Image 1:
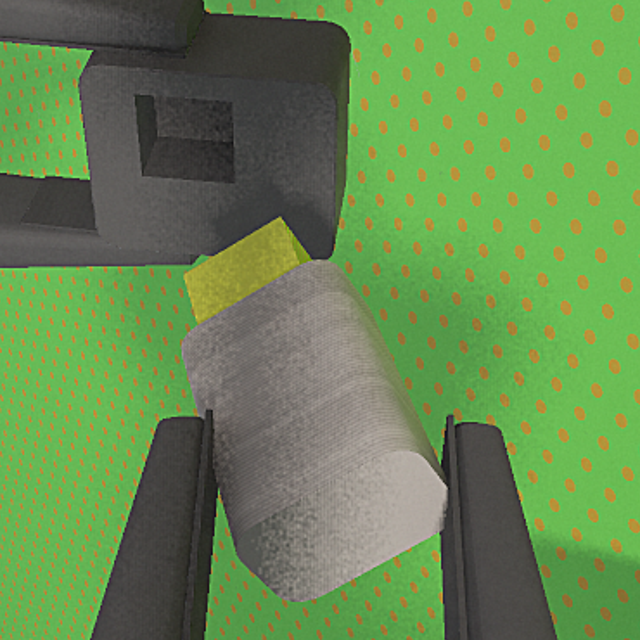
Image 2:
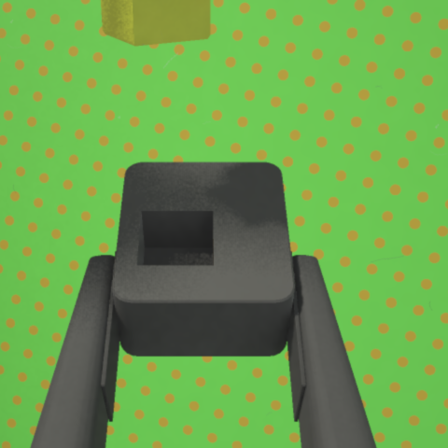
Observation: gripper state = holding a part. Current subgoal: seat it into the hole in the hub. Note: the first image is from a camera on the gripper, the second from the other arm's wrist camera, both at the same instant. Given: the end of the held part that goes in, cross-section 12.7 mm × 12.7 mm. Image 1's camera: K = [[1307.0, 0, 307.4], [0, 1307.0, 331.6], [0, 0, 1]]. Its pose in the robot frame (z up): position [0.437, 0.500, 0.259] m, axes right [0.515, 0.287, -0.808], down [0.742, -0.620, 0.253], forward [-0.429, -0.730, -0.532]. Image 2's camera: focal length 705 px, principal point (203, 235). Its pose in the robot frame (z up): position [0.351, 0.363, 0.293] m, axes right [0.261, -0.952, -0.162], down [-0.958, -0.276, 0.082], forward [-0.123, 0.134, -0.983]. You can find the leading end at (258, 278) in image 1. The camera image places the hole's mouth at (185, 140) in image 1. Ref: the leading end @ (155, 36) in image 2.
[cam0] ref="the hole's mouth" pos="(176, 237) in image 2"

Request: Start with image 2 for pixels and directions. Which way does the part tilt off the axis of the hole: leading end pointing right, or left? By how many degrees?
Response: Left, 1°

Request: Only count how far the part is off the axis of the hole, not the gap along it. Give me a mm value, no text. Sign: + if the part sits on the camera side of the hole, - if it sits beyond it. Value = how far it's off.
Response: -14.9

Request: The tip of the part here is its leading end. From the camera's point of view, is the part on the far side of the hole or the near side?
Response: The far side

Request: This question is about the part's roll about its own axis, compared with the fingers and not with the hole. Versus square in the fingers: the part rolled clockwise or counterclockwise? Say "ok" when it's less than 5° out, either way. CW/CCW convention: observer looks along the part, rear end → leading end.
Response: Counterclockwise

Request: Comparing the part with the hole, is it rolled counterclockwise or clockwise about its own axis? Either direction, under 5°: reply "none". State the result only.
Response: Counterclockwise

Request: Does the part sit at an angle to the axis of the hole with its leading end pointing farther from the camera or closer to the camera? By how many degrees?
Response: Closer, 22°

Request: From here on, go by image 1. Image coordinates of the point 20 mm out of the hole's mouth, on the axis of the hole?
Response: (153, 230)

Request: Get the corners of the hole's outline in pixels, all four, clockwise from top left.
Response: (134, 94), (232, 101), (235, 183), (141, 176)

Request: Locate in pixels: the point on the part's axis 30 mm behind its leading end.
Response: (326, 468)

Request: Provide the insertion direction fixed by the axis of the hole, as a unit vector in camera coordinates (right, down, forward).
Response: [0.13, -0.66, 0.74]

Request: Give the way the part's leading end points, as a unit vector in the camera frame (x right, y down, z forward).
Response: [-0.25, -0.65, 0.72]

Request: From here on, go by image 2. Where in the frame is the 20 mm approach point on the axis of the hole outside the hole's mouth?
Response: (172, 149)

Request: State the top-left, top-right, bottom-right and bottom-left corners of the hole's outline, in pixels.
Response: (141, 210), (213, 210), (213, 265), (136, 265)

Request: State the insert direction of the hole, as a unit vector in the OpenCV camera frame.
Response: [0.00, 0.68, 0.73]

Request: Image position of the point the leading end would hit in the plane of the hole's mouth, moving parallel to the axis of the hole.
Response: (163, 180)

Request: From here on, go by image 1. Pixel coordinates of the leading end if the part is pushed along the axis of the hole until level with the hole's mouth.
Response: (294, 130)

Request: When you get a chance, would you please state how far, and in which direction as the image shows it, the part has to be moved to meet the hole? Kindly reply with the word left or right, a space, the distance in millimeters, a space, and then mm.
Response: left 13.4 mm

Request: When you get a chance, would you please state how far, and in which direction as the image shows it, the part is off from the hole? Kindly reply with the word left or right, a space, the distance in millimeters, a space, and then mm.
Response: right 13.4 mm
